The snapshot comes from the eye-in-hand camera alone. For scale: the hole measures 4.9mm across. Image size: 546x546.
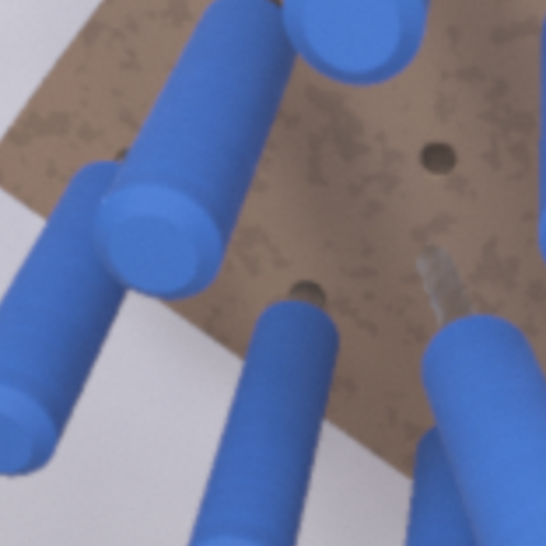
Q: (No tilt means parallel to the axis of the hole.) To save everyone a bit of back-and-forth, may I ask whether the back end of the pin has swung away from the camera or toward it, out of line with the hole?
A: Toward
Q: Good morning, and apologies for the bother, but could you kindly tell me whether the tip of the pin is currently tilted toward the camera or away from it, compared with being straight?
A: Away
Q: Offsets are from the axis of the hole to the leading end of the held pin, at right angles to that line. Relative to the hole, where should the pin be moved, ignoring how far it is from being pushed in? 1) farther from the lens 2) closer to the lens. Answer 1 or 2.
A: 1
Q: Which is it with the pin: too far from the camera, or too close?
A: Too close to the camera, 1 mm.
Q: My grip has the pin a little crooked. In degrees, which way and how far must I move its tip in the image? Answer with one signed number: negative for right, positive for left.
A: -12°
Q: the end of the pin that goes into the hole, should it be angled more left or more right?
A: right
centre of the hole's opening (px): x=438, y=160
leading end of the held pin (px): x=426, y=243
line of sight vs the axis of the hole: 25°
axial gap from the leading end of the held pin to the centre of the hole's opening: 27 mm
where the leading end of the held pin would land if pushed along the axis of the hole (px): x=439, y=152
